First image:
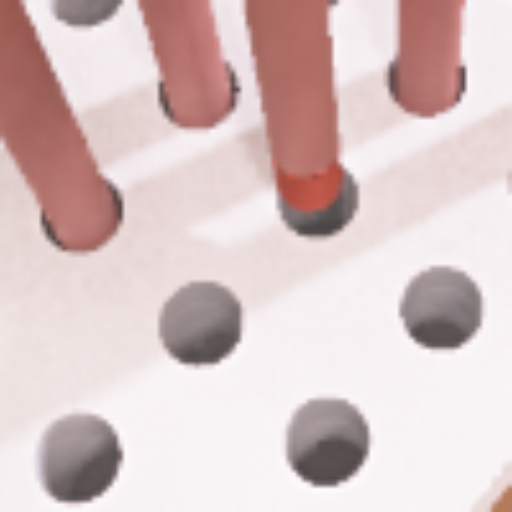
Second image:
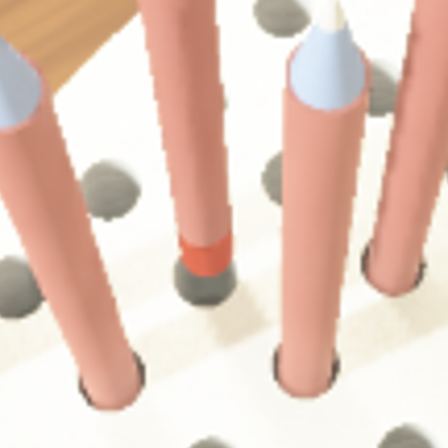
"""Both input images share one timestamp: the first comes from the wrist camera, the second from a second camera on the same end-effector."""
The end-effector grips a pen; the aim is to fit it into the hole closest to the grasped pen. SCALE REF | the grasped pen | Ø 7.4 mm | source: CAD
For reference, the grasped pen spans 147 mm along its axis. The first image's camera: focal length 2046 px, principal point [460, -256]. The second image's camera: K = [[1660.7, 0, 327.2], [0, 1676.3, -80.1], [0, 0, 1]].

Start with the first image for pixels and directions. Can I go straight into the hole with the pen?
Yes. It's lined up and straight, so push it straight in.
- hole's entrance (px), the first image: [317, 197]
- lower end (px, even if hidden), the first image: [309, 180]
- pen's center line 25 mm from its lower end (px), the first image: [300, 111]
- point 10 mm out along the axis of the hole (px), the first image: [314, 172]
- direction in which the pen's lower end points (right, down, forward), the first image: [-0.03, 0.46, 0.89]
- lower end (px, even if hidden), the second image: [207, 251]
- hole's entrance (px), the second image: [205, 275]
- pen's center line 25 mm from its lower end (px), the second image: [200, 192]
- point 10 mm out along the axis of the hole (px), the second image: [202, 254]
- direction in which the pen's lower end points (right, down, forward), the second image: [-0.03, 0.46, 0.89]
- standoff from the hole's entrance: 9.1 mm
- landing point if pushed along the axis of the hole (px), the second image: [209, 270]
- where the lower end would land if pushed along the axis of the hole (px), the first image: [312, 202]
